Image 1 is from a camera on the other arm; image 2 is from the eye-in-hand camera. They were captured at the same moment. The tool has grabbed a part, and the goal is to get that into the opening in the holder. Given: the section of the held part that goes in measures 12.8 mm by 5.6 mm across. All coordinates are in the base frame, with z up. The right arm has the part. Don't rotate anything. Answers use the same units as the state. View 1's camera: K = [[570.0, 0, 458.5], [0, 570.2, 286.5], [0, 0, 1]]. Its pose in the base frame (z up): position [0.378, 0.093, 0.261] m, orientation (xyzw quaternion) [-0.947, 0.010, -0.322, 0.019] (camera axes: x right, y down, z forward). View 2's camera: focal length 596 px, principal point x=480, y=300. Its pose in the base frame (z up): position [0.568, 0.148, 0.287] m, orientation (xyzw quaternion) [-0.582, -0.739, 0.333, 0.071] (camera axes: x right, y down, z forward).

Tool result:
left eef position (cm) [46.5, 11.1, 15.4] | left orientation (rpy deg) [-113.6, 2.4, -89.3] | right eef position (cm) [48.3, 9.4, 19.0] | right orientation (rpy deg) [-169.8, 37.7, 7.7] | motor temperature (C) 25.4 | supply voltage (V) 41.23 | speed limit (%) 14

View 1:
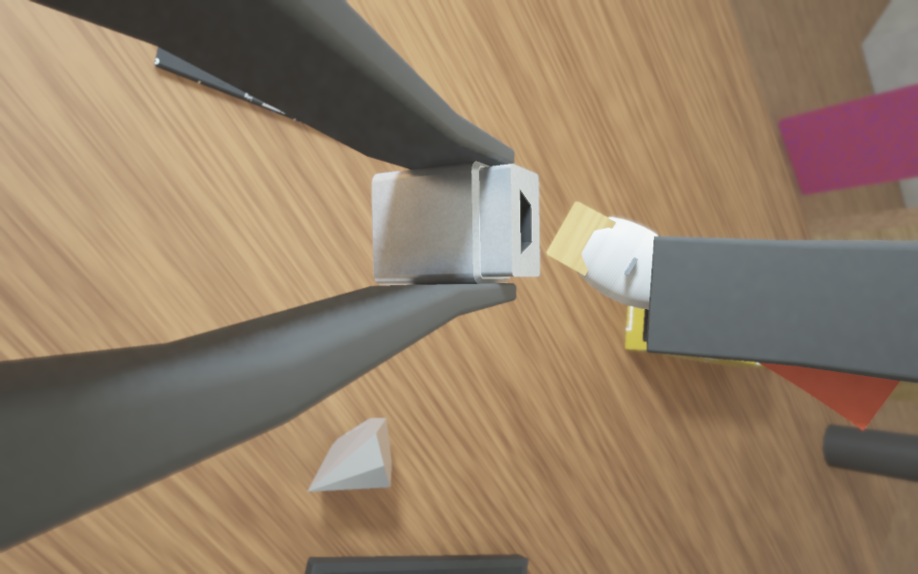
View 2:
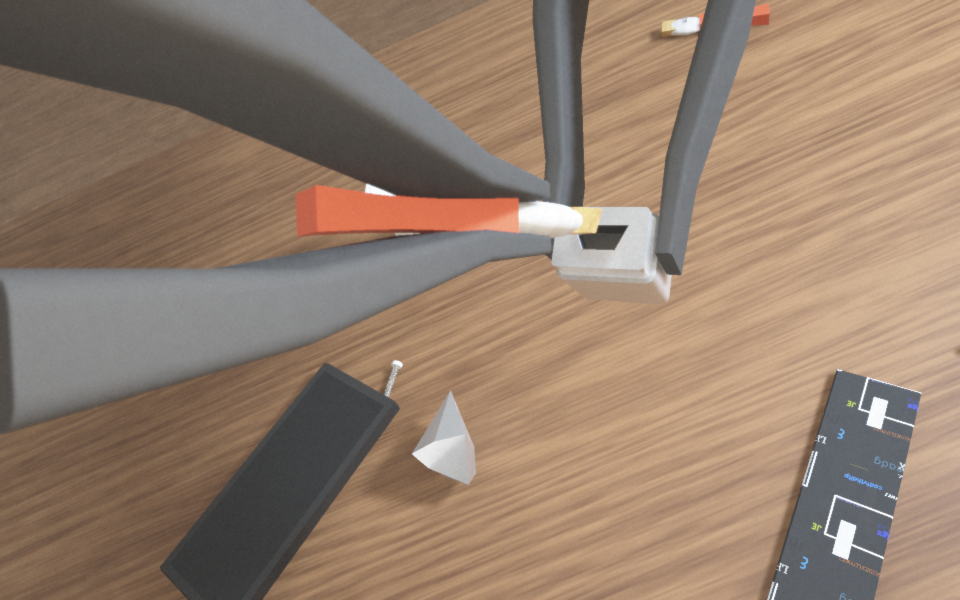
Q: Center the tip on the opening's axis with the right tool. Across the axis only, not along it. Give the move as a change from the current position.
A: [0.1, 0.2, 0.0]
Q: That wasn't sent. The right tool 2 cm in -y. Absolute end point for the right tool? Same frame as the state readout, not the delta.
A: [48.3, 7.4, 19.0]
